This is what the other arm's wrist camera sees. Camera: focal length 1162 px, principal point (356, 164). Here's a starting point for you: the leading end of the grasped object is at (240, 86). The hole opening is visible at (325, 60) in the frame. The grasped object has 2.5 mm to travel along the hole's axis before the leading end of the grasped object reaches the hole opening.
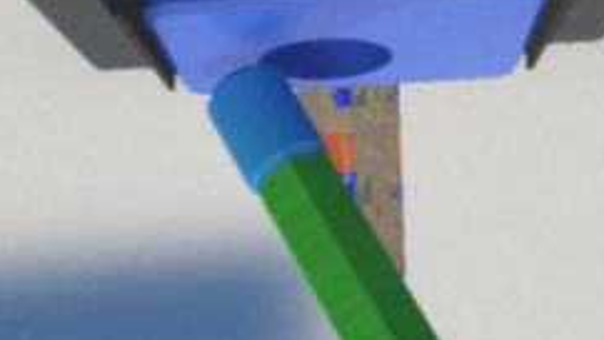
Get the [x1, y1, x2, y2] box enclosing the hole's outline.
[258, 38, 392, 79]
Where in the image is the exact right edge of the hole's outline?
(393, 57)
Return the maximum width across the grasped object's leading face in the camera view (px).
64 px
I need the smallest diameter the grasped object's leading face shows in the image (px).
32 px
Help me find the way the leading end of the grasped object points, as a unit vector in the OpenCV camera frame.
[-0.48, -0.78, 0.40]
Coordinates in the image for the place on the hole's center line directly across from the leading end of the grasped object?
(327, 86)
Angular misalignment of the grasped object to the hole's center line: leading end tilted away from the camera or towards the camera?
away
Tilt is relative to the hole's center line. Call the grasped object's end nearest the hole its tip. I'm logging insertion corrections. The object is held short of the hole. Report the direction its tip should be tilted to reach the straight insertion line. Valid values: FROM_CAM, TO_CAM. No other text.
TO_CAM
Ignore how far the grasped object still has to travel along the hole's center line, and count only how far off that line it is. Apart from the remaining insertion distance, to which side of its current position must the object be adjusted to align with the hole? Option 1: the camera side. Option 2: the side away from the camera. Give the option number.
2
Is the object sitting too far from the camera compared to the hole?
No
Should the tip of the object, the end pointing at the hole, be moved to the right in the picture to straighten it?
Yes
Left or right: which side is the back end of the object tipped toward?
Right
